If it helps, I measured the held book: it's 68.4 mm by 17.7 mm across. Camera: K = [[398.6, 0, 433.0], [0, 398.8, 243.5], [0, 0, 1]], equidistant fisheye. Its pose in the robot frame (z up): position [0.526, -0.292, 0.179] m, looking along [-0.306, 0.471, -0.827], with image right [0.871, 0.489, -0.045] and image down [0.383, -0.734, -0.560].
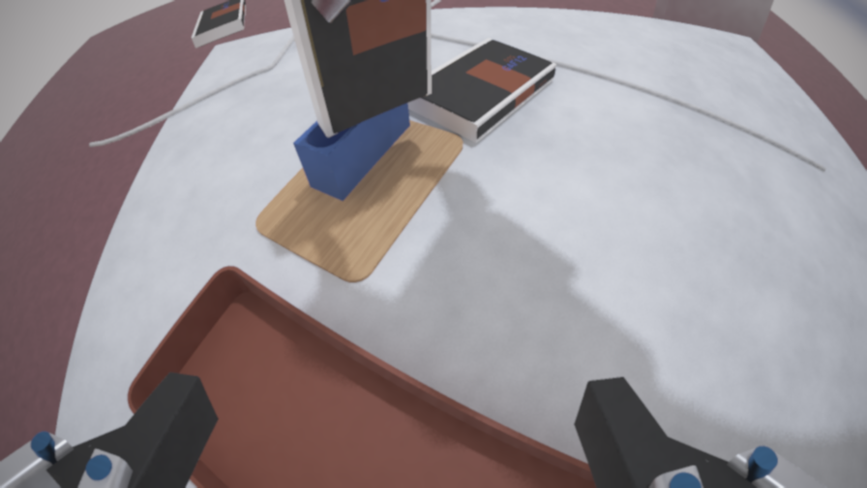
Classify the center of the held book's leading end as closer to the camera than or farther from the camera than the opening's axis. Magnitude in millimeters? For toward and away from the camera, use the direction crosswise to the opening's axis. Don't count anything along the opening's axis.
6 mm closer
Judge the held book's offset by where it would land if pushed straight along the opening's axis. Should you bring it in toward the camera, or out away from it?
Out away from it
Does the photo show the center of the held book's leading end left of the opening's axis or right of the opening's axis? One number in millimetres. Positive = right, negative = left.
14
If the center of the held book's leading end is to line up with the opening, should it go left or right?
left
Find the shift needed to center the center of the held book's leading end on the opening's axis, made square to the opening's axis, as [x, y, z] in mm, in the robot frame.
[-14.3, -5.6, 0.0]
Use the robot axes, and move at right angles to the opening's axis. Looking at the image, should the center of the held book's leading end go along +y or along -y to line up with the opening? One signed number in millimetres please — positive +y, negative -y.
-6
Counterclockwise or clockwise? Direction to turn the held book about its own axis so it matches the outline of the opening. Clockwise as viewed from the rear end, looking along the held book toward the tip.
counterclockwise
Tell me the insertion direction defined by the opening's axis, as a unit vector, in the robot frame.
[0.00, 0.00, -1.00]
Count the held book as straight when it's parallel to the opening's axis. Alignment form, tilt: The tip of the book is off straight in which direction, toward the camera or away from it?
The tip is off straight by 5° away from the camera.
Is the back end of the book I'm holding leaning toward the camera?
Yes.
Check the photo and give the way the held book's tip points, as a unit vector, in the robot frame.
[-0.08, 0.05, -1.00]
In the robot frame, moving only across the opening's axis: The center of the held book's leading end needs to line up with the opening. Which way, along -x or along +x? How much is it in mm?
14 mm -x
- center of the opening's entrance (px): [351, 108]
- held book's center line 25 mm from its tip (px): [371, 72]
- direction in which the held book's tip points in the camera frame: [0.00, 0.49, 0.87]
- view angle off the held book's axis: 50°
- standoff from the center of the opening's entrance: 2 mm
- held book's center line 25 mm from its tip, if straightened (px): [369, 70]
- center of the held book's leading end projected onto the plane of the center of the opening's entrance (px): [376, 108]
